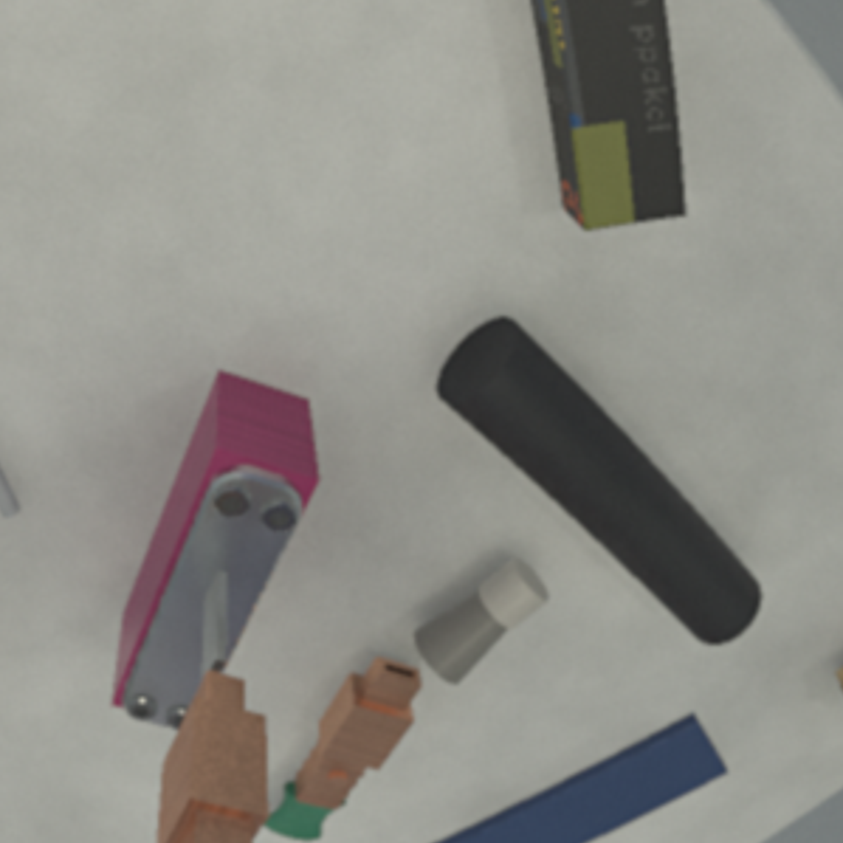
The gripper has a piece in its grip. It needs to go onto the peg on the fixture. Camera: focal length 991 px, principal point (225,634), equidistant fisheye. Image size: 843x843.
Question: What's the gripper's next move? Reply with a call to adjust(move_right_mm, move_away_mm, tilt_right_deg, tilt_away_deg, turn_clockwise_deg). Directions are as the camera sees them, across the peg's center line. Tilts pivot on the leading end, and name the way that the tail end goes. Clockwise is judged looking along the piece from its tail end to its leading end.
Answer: adjust(-0.2, -0.1, 0, 0, 0)
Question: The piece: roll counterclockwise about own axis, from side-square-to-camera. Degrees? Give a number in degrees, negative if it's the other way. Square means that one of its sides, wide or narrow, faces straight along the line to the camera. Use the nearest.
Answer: -18.2
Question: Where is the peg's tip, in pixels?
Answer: (213,675)
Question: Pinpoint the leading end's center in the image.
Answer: (214,698)
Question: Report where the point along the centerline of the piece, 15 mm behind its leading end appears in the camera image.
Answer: (212,766)
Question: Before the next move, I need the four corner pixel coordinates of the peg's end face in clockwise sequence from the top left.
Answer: (215,659), (226,661), (211,692), (200,689)
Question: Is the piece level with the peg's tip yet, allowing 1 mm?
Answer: no
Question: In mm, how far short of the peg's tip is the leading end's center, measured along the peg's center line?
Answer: 5.3 mm
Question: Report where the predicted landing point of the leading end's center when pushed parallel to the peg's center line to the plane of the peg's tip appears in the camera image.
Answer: (214,676)
